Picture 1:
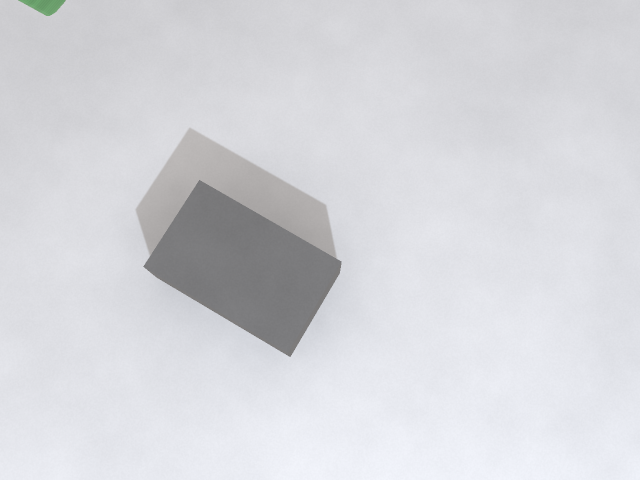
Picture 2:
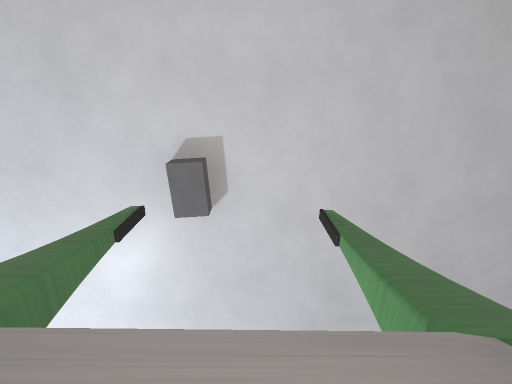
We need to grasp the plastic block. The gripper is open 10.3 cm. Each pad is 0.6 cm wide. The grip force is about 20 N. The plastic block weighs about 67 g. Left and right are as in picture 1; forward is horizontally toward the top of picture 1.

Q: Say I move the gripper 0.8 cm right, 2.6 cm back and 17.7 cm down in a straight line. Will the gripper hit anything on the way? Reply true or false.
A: true
